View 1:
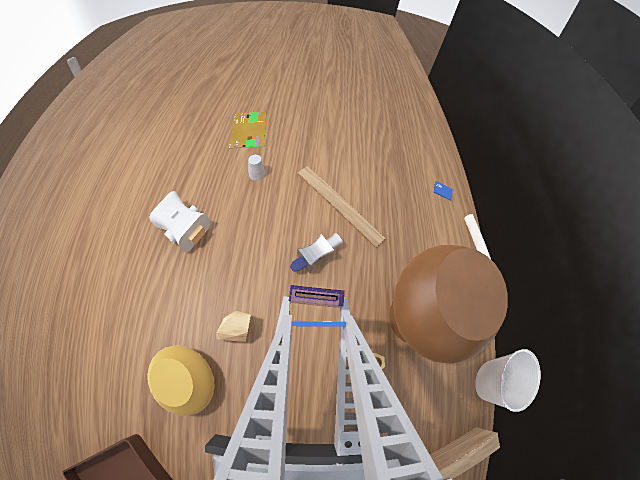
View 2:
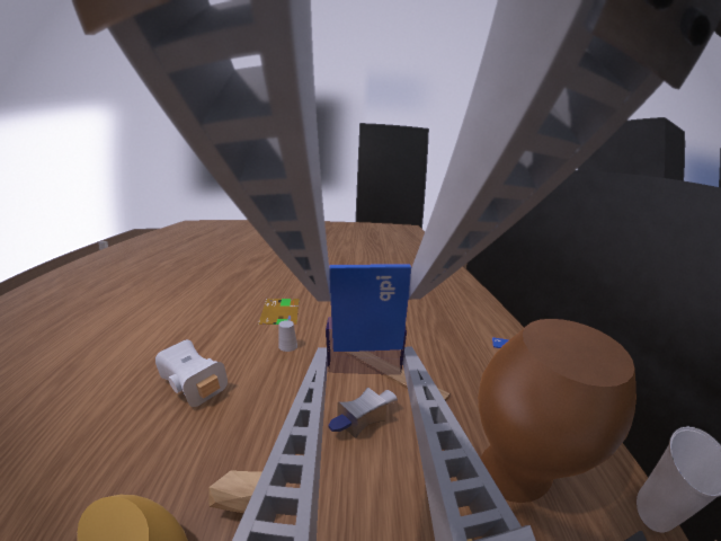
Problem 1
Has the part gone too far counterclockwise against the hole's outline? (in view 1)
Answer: Yes
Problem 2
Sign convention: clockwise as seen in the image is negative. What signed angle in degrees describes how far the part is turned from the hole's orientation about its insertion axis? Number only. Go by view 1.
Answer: 5
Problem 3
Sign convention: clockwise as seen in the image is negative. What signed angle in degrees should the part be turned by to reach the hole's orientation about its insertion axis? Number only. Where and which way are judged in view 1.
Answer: -5
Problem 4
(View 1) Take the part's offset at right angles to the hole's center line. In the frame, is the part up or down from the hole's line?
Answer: It's down from the line in the frame.
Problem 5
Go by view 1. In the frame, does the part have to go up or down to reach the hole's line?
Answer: It has to go up in the frame.
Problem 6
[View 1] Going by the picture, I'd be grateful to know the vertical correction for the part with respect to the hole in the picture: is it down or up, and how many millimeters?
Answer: Up, 15 mm
